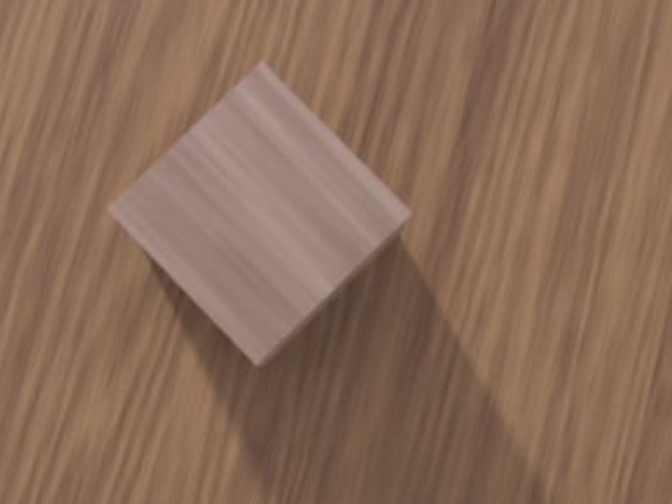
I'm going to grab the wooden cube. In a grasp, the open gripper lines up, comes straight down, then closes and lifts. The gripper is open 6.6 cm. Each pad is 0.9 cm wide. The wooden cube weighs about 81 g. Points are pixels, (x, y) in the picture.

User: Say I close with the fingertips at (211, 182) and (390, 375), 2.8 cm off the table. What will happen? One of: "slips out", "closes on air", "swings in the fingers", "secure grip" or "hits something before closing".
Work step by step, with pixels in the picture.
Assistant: Way in: a finger hits the wooden cube at (187, 175).
Answer: hits something before closing
